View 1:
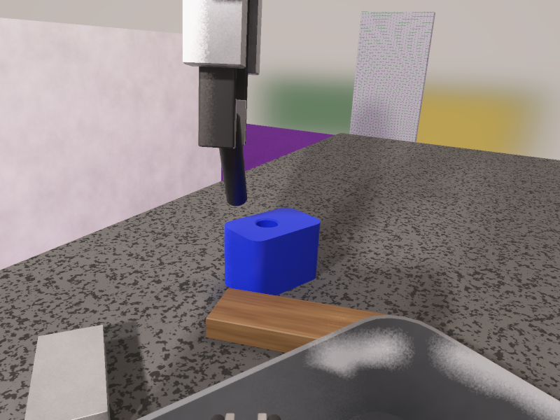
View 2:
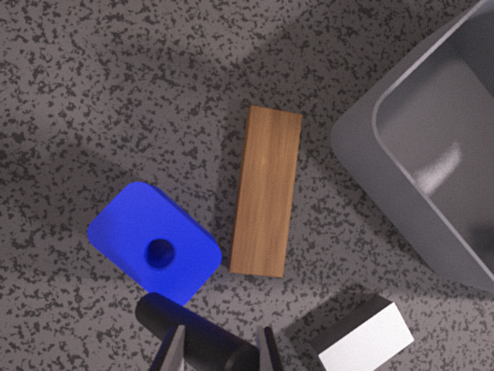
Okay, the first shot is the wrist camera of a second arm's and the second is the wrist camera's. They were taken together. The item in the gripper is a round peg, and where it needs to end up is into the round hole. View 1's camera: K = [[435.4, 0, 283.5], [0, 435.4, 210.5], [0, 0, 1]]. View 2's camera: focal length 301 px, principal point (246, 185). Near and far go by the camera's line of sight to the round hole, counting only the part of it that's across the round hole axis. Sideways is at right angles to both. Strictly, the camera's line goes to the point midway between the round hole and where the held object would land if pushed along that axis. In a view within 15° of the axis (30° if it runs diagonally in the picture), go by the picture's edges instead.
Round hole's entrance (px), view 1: (266, 222)
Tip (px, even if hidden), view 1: (236, 199)
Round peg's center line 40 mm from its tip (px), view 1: (232, 158)
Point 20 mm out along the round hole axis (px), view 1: (267, 197)
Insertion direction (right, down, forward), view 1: [-0.04, 0.94, 0.34]
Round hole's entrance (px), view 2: (159, 253)
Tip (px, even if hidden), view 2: (149, 307)
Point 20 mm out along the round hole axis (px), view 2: (154, 261)
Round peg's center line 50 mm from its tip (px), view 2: (203, 344)
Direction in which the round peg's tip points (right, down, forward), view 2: [-0.63, 0.05, 0.77]
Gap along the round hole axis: 15.7 mm
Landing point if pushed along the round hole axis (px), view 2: (154, 297)
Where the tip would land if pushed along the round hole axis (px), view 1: (236, 219)
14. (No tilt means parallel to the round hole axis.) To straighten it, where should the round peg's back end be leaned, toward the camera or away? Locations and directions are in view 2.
It should be leaned away from the camera.
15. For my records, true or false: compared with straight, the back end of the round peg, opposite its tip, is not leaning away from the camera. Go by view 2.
True
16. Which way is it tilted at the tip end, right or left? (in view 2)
left
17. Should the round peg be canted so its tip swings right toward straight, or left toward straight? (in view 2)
Right
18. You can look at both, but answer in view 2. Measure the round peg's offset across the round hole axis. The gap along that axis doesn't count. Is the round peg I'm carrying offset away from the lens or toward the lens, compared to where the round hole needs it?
It's offset away from the lens.
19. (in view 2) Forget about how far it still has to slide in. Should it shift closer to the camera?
Yes
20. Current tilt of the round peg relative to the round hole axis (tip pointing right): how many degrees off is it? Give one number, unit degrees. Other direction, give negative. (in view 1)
+3.7
